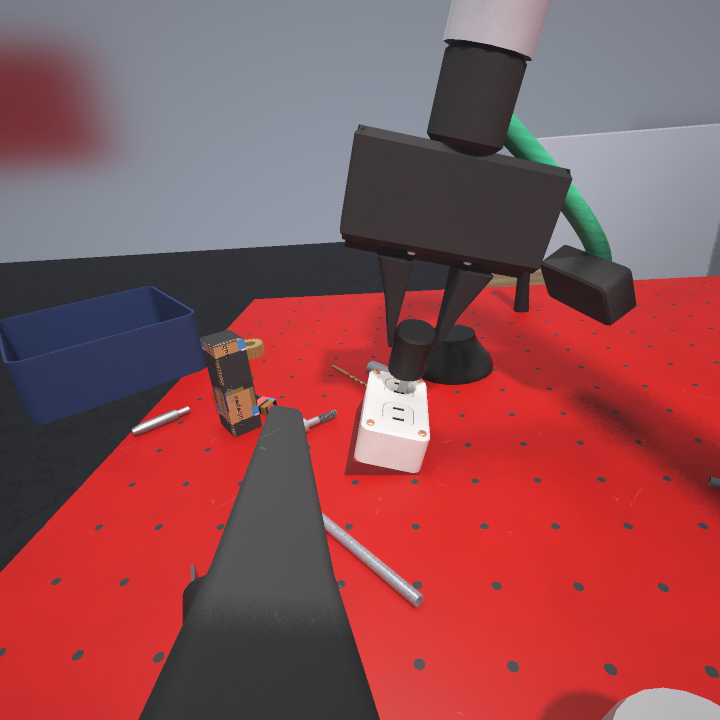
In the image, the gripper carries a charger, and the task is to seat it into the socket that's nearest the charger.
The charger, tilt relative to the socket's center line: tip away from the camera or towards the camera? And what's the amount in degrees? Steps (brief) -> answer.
If it were straight, the charger would be seen about 62° from end-on
It's seen about 39° from end-on
Its rear end leans 62 - 39 = 23° towards the camera, so its tip points away from the camera
Answer: away, 23°
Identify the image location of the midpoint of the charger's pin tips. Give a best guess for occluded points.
(401, 385)
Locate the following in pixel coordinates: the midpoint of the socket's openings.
(399, 388)
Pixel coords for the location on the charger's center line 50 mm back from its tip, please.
(414, 338)
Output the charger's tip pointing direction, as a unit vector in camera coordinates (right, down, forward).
[-0.12, 0.64, 0.76]
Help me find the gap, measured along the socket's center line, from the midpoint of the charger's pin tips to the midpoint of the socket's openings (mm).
2.9 mm
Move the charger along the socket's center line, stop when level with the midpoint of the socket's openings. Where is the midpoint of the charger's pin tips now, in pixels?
(400, 388)
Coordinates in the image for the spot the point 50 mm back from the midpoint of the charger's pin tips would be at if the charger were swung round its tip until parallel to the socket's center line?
(417, 322)
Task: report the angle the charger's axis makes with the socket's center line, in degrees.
23°
